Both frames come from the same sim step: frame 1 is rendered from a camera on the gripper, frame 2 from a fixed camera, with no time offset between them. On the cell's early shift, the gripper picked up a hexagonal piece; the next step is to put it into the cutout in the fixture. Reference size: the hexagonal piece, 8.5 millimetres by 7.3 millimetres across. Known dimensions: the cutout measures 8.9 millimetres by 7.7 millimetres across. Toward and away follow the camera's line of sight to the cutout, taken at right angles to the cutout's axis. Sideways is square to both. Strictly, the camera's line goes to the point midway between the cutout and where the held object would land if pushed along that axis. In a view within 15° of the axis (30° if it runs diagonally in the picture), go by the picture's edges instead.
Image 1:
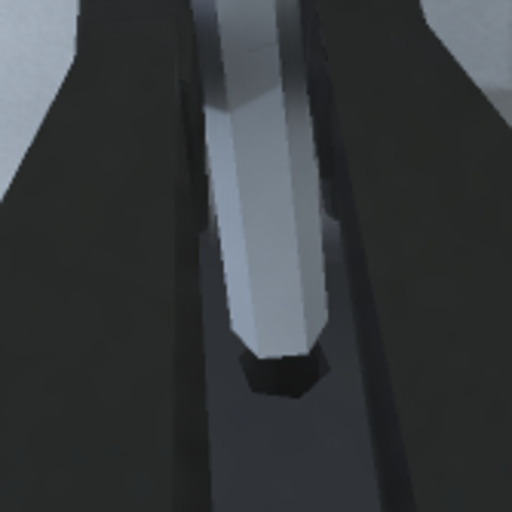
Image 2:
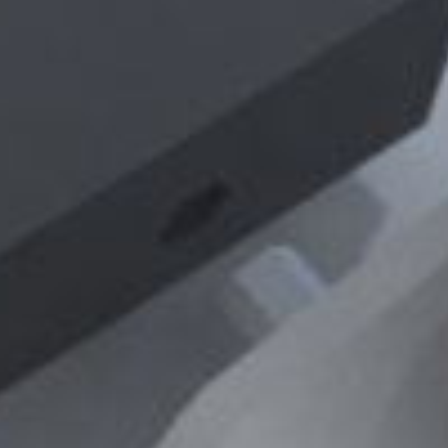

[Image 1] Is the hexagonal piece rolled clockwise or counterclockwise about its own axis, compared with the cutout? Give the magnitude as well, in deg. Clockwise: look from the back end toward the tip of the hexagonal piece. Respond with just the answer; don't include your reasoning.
17° counterclockwise

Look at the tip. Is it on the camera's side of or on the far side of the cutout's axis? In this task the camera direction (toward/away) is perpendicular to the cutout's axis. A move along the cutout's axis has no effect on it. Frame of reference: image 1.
Camera's side

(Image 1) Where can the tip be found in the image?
(279, 324)

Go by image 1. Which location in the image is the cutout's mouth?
(284, 363)

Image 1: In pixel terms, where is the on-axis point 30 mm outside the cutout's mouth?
(259, 130)

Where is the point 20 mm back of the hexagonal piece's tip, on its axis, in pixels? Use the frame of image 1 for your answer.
(262, 163)

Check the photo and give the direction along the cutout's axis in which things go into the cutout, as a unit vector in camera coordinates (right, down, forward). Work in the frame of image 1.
[0.13, 0.71, 0.69]

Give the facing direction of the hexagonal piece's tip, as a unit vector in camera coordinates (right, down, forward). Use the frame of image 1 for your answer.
[0.13, 0.71, 0.69]

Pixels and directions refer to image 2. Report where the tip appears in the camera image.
(254, 274)

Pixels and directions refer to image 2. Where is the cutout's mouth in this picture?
(193, 214)

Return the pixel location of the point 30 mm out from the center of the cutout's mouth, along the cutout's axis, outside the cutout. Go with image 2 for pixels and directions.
(397, 446)

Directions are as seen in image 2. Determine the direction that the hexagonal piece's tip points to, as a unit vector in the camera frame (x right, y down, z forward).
[-0.58, -0.73, 0.35]

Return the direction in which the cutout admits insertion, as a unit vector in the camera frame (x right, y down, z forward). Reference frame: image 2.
[-0.58, -0.74, 0.35]

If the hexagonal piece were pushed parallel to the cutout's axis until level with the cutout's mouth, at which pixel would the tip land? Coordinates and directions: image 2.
(190, 201)

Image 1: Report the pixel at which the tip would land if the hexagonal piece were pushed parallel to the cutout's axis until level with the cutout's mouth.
(287, 392)
